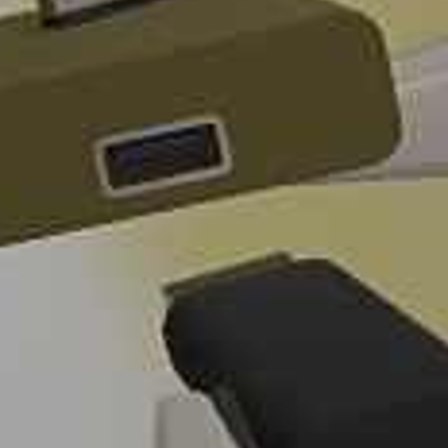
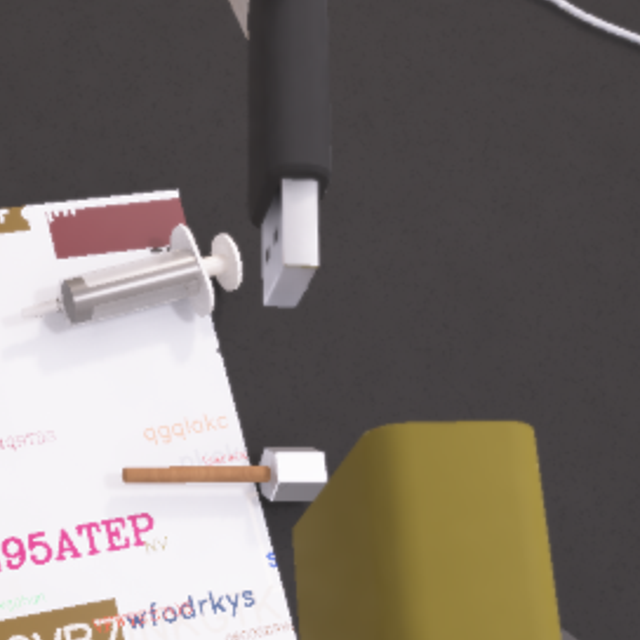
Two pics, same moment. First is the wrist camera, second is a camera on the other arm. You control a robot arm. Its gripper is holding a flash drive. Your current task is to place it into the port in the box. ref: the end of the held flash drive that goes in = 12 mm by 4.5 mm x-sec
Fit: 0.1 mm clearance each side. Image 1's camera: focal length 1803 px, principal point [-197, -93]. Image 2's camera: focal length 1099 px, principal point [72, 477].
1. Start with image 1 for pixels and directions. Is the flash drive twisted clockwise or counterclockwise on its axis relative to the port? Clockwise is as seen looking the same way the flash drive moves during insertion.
counterclockwise

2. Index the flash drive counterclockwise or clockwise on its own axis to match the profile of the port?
clockwise

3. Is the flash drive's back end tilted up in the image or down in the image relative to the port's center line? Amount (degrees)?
3° up

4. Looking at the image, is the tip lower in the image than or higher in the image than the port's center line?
lower

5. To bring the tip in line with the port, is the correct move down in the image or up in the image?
up
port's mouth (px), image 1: [162, 156]
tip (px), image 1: [229, 291]
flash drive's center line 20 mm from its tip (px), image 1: [283, 344]
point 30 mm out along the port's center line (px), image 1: [223, 219]
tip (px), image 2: [290, 287]
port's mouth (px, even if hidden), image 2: [369, 490]
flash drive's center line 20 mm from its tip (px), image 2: [287, 147]
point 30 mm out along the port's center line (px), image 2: [348, 261]
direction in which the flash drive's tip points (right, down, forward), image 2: [-0.04, 0.96, -0.26]
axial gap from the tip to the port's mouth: 26.7 mm
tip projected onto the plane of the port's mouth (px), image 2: [304, 492]
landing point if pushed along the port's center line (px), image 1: [174, 225]
